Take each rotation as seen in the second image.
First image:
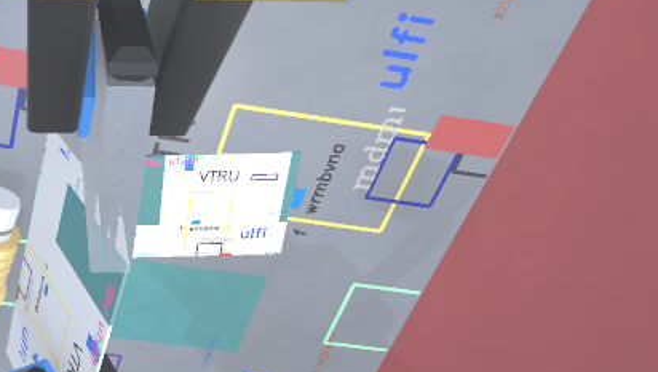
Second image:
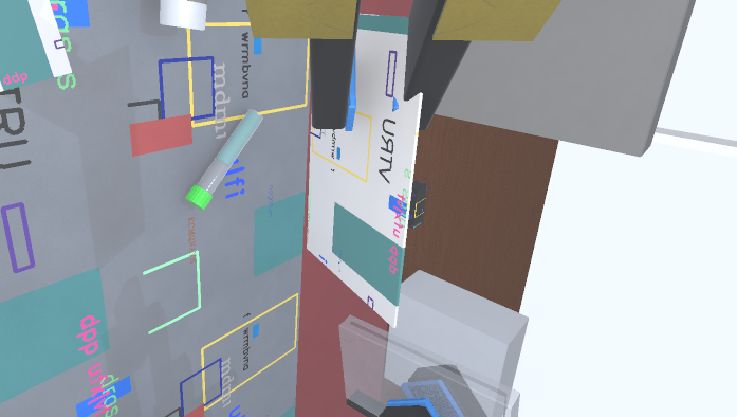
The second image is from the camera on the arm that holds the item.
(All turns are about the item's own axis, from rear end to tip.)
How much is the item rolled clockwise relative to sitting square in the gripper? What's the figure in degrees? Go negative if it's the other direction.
-30
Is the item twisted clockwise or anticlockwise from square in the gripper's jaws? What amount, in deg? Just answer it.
anticlockwise, 30°
